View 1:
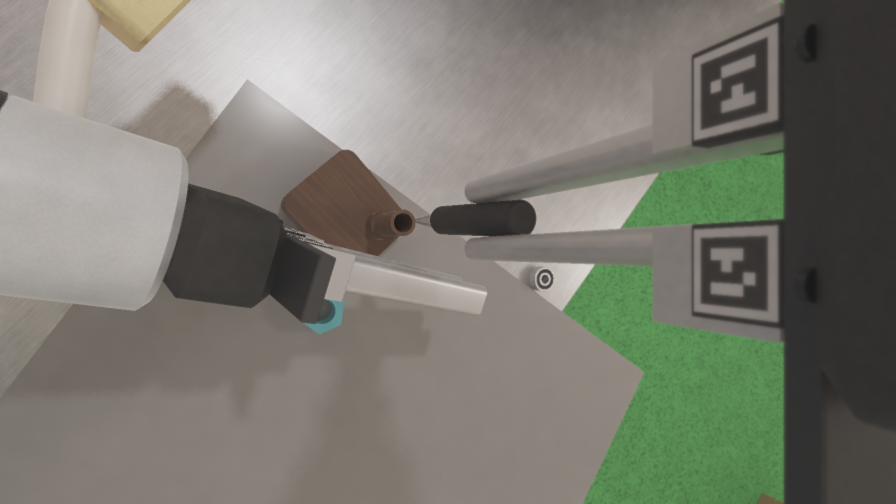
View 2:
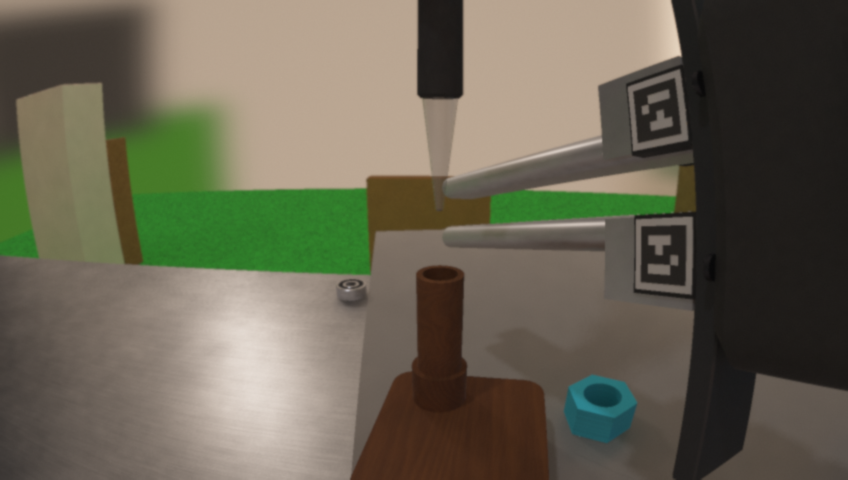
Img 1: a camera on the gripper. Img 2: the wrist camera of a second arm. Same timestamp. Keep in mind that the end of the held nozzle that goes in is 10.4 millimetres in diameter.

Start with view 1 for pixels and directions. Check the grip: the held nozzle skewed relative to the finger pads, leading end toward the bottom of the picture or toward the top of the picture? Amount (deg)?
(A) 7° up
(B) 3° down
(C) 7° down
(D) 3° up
D

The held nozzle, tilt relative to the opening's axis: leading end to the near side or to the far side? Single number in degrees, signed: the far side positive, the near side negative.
-1

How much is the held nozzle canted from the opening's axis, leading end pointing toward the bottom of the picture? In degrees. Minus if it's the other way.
-2

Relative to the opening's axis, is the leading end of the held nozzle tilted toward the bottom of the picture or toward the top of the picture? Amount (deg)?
Up, 2°
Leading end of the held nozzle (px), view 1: (415, 220)
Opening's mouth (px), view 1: (403, 222)
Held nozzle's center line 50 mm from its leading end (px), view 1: (458, 219)
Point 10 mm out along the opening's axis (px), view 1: (409, 222)
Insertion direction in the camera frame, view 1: [-0.41, -0.02, 0.91]
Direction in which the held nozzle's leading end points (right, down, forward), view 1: [-0.43, -0.05, 0.90]
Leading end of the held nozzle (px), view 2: (439, 210)
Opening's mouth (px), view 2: (440, 273)
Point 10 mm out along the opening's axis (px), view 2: (440, 243)
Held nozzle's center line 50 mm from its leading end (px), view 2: (440, 40)
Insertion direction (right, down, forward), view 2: [0.01, 0.95, 0.30]
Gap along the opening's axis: 20.3 mm
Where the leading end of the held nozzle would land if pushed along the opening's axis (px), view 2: (439, 273)
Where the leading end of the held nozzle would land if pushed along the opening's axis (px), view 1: (403, 222)
